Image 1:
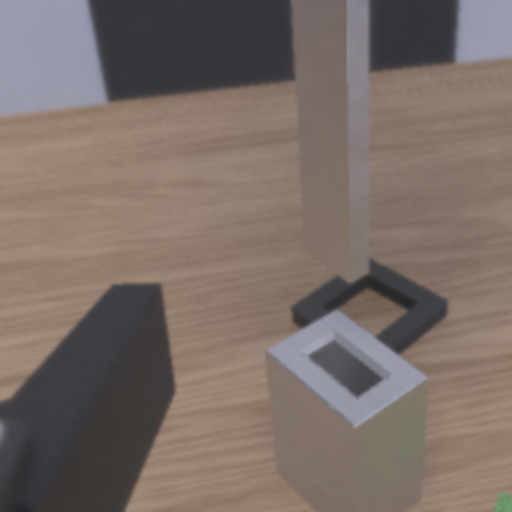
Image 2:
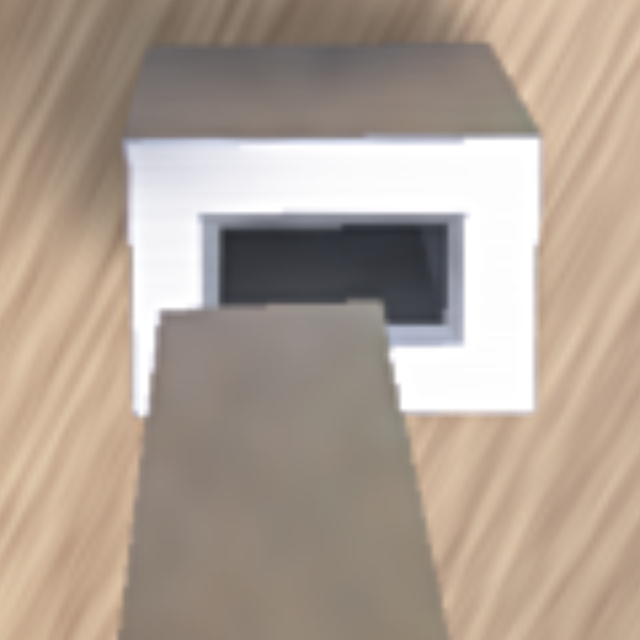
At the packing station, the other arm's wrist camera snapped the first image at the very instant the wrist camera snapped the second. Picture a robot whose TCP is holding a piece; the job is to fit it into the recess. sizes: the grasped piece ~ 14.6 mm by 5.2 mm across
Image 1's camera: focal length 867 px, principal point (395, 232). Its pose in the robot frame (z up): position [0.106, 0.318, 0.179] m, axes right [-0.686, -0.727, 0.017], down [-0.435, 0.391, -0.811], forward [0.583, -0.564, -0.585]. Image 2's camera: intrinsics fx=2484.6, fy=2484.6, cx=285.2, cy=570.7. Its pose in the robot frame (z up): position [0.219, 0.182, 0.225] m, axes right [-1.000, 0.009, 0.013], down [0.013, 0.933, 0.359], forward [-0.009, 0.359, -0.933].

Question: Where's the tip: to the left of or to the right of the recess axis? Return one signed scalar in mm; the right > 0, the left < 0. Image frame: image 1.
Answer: -1

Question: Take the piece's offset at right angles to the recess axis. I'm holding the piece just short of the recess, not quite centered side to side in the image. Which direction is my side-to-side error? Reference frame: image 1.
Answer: Leftward.

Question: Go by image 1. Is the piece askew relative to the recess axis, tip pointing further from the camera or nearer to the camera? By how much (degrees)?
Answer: 0.1° further

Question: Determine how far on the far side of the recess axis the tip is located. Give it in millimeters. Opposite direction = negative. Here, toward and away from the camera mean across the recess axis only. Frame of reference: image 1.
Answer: +5

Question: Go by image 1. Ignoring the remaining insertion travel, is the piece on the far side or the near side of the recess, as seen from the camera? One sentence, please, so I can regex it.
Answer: It is on the far side.
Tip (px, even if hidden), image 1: (336, 264)
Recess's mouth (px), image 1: (345, 362)
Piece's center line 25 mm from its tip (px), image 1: (333, 163)
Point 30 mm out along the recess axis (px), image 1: (342, 255)
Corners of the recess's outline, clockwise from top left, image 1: (307, 351), (333, 335), (384, 374), (357, 392)
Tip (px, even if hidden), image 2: (271, 340)
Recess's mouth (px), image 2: (333, 281)
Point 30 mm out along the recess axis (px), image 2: (348, 398)
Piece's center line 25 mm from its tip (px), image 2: (275, 460)
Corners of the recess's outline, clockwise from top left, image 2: (217, 231), (449, 228), (447, 330), (219, 333)
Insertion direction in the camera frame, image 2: [-0.01, -0.36, 0.93]
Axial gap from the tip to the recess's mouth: 24 mm
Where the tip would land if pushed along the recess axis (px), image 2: (268, 254)
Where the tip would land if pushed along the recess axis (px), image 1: (338, 347)
